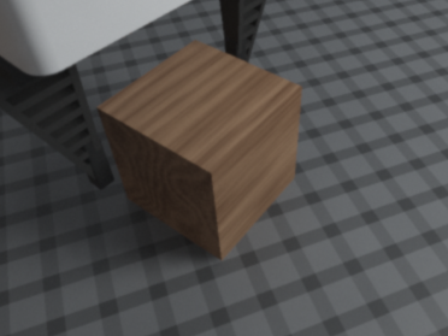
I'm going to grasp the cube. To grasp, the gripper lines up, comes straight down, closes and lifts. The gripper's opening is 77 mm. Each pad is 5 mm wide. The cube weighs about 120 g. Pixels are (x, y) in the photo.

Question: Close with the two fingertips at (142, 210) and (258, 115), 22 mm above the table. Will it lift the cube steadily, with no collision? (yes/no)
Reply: yes
